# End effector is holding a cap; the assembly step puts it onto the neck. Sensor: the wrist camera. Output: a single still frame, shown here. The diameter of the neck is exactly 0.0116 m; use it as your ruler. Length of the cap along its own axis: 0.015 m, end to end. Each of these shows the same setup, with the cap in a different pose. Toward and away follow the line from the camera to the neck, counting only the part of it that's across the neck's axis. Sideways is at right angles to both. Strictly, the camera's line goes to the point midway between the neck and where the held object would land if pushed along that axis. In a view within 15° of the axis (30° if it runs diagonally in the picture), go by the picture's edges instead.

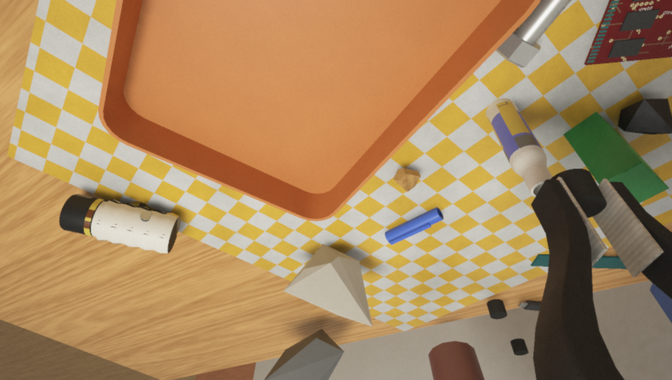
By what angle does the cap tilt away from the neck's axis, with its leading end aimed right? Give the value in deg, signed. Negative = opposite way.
4
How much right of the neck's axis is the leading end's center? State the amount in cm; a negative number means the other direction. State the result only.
1.0
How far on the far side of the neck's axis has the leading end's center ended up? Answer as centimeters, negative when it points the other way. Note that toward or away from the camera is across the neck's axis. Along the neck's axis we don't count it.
-1.1
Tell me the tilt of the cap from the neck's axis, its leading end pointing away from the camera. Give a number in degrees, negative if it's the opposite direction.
-5
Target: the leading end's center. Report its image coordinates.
(568, 181)
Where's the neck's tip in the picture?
(544, 189)
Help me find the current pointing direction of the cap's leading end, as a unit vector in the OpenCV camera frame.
[0.04, -0.79, 0.61]

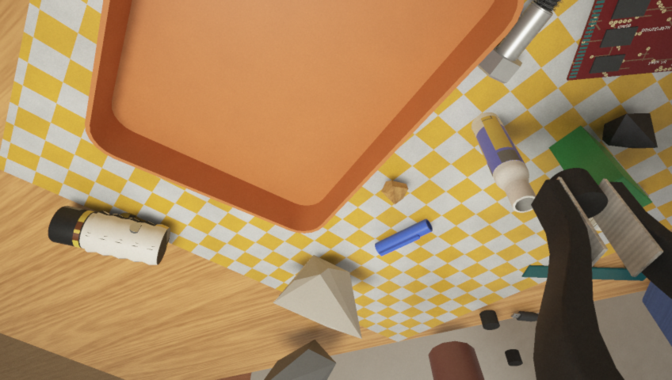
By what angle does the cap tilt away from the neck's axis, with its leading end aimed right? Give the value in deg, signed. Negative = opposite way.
0
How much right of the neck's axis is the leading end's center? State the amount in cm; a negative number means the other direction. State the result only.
1.9
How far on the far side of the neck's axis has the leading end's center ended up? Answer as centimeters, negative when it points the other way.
-1.0
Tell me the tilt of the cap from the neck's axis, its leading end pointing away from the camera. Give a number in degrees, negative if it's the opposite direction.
0
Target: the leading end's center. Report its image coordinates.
(567, 182)
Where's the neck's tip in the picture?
(525, 204)
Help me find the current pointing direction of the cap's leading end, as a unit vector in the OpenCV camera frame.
[0.03, -0.70, 0.71]

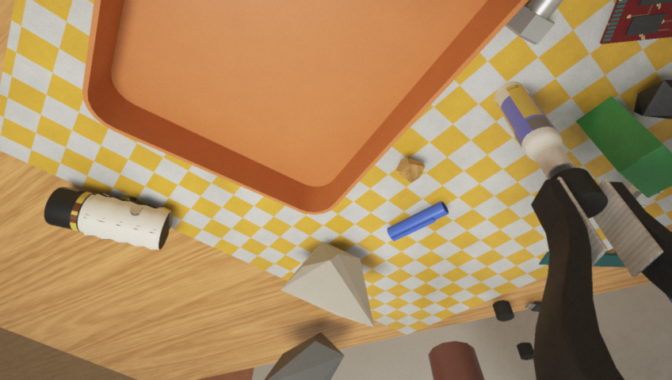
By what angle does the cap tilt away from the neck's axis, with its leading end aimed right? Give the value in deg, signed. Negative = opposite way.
0
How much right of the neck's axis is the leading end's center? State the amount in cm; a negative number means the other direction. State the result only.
0.0
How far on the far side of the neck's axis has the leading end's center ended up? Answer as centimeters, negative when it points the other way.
0.0
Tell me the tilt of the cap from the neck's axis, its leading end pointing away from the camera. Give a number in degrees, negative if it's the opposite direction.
0
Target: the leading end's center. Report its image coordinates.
(567, 182)
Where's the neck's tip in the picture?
(561, 173)
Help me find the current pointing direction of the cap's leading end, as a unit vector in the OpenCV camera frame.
[0.04, -0.70, 0.71]

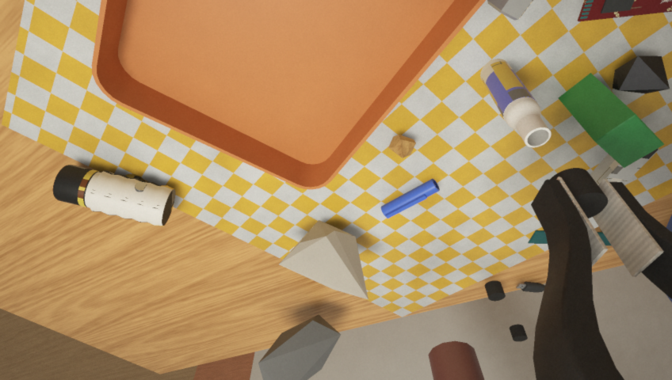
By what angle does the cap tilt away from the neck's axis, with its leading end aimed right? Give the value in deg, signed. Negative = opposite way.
0
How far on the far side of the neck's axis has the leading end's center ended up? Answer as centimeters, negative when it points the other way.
0.6
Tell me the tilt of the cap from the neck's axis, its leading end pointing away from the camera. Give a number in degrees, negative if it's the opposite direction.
-1
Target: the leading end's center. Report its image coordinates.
(566, 182)
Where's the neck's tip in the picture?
(538, 137)
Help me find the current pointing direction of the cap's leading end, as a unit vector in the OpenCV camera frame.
[0.02, -0.71, 0.70]

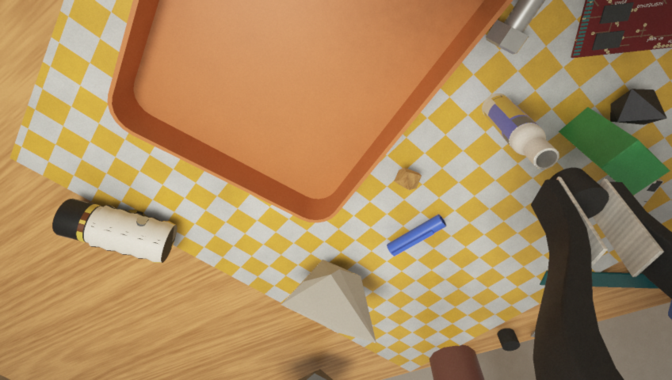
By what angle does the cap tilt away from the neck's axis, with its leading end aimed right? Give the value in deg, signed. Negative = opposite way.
-1
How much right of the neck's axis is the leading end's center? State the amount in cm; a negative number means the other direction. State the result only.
-0.1
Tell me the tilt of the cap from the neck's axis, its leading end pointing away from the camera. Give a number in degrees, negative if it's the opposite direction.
-4
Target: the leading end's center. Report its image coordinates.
(565, 183)
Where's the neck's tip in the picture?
(546, 159)
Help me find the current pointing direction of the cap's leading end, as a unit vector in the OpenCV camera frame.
[-0.03, -0.59, 0.80]

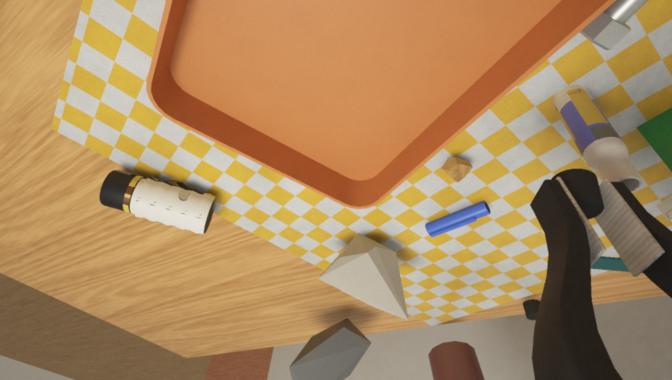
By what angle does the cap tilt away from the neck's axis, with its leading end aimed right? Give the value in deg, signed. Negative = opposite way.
10
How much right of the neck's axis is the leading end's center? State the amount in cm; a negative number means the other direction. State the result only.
-1.6
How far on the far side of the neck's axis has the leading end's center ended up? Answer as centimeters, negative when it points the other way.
-1.9
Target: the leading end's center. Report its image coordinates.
(572, 181)
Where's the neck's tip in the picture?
(626, 186)
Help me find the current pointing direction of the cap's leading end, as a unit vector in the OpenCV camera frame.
[0.25, -0.78, 0.57]

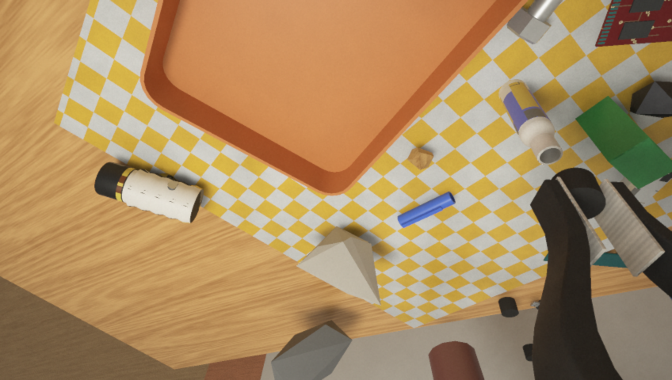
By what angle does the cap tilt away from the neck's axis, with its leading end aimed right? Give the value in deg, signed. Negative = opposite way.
5
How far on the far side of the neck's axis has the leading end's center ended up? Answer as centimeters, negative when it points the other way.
-0.6
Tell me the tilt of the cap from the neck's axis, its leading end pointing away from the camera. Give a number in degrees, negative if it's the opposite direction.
11
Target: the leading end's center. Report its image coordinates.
(571, 183)
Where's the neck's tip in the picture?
(550, 155)
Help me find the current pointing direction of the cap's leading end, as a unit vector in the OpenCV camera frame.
[0.30, -0.59, 0.75]

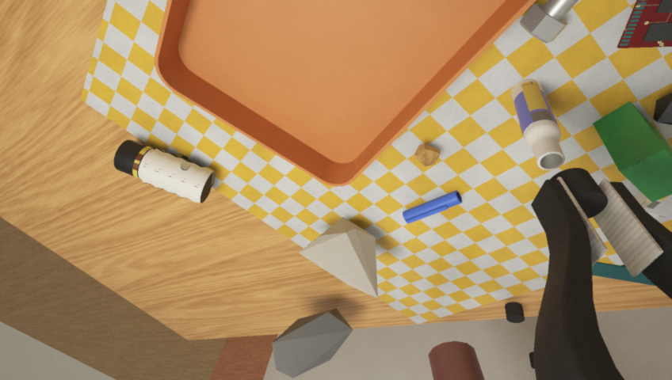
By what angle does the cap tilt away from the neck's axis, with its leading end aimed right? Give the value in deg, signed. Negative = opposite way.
-8
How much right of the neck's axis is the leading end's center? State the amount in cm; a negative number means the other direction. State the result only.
0.3
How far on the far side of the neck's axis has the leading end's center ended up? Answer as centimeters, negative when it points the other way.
-0.4
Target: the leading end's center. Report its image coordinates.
(567, 182)
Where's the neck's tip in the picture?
(551, 161)
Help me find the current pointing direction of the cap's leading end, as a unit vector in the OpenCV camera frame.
[0.04, -0.70, 0.71]
